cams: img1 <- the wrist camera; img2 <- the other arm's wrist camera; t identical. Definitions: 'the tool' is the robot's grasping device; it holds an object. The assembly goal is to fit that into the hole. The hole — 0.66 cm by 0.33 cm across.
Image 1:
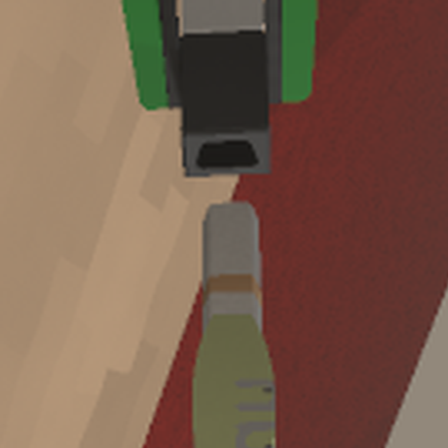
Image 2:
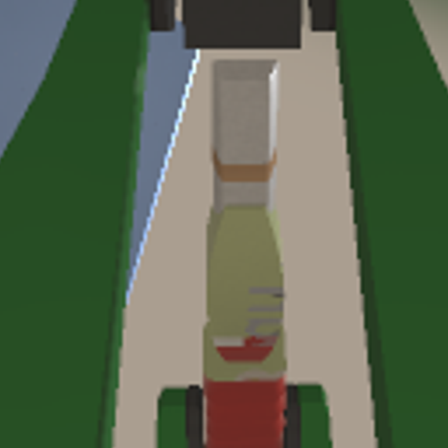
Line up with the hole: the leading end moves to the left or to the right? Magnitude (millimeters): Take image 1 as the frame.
0.3 mm left
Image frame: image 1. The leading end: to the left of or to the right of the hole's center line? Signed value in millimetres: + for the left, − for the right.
-0.3
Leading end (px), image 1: [230, 212]
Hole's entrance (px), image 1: [226, 154]
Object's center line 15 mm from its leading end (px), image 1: [232, 317]
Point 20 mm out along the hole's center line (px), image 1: [229, 290]
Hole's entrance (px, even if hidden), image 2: [242, 25]
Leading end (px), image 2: [245, 70]
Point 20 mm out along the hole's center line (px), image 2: [243, 187]
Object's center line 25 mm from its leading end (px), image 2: [244, 254]
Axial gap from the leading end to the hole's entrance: 6.9 mm
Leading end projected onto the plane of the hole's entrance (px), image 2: [245, 10]
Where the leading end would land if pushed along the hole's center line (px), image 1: [229, 167]
